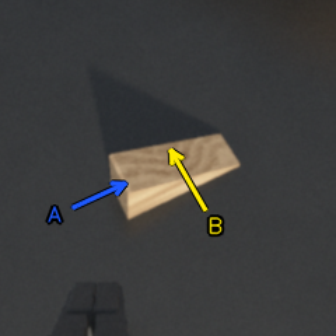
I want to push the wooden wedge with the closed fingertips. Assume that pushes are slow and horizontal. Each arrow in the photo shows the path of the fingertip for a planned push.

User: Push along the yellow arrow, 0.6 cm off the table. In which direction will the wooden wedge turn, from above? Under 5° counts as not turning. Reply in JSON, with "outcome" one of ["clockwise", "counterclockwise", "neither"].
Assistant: {"outcome": "counterclockwise"}
